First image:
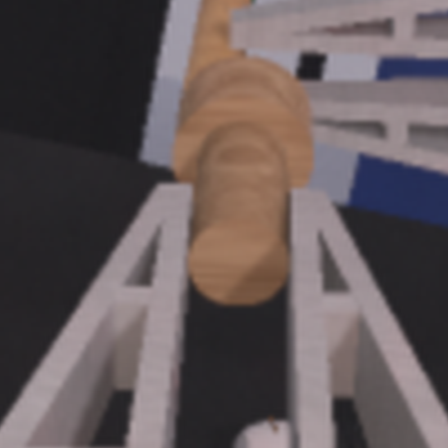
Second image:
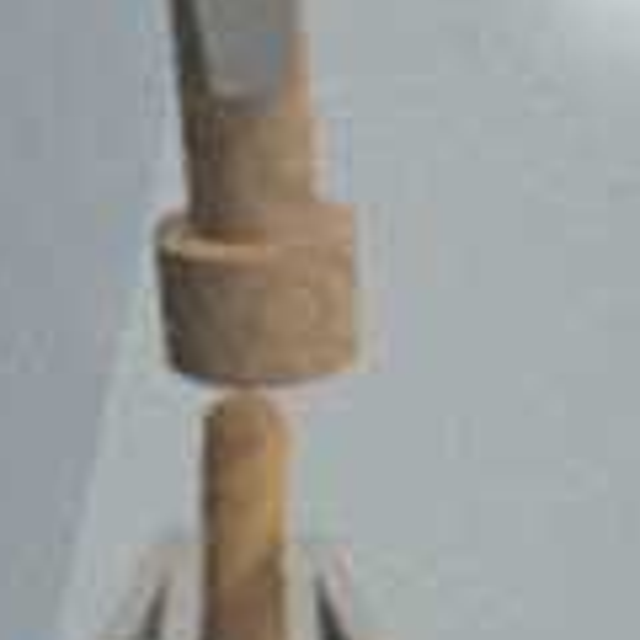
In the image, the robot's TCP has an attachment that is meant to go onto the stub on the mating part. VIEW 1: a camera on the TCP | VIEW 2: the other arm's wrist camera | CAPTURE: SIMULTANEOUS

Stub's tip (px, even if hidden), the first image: (210, 103)
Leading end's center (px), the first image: (244, 114)
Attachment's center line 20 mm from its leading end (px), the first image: (241, 194)
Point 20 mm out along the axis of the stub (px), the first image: (202, 164)
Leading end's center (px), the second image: (263, 351)
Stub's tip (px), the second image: (247, 399)
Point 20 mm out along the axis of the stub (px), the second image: (253, 189)
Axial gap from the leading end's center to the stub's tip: 7 mm
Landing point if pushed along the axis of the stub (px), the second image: (260, 421)
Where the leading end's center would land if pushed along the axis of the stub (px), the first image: (246, 95)
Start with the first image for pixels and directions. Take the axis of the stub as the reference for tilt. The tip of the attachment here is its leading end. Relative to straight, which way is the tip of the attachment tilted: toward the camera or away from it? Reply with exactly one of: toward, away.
toward
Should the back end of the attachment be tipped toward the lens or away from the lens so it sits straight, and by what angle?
Toward the lens, 6°
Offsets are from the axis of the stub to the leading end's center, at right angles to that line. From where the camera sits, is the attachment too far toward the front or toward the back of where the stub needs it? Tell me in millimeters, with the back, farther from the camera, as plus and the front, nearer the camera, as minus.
-2 mm
